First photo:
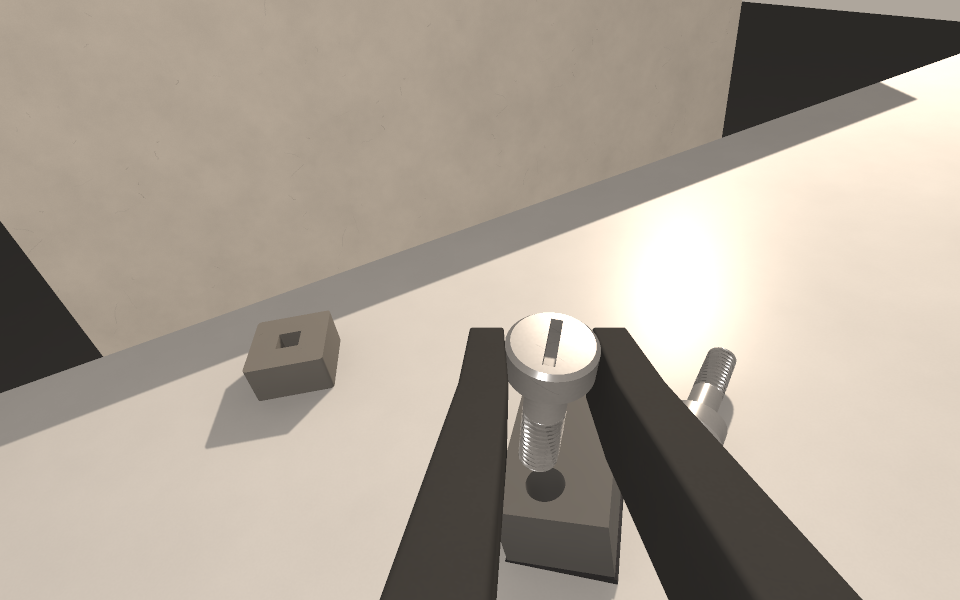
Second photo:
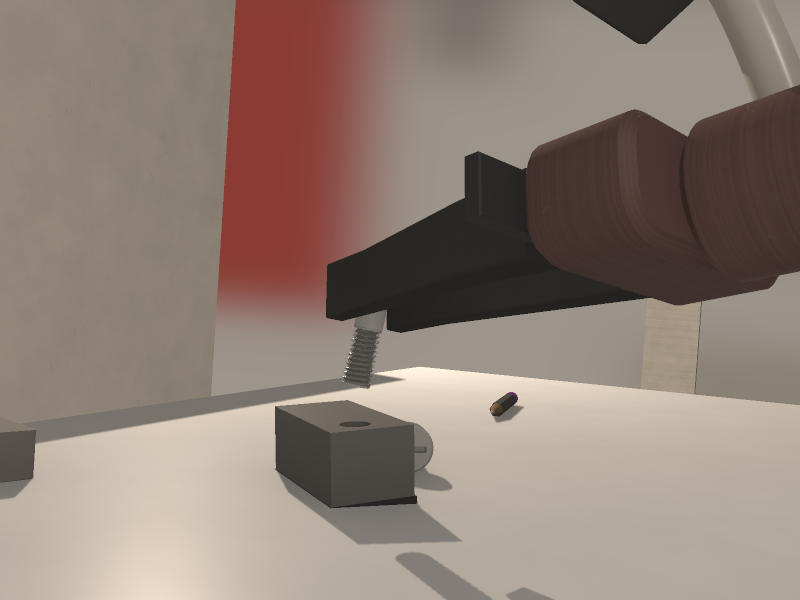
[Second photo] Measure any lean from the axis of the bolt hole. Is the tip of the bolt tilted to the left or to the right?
The tip is tilted to the left.

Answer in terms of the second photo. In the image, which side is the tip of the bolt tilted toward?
Left

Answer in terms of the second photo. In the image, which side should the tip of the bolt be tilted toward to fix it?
Right

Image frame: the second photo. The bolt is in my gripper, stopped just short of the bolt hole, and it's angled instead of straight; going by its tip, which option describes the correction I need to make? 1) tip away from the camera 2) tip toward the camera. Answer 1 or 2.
1

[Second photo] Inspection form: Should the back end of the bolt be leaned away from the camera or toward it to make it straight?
The back end should be leaned 3° toward the camera.

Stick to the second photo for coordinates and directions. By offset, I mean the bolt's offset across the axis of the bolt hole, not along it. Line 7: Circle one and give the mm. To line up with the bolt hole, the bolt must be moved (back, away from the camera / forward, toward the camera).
Back, away from the camera, 1 mm
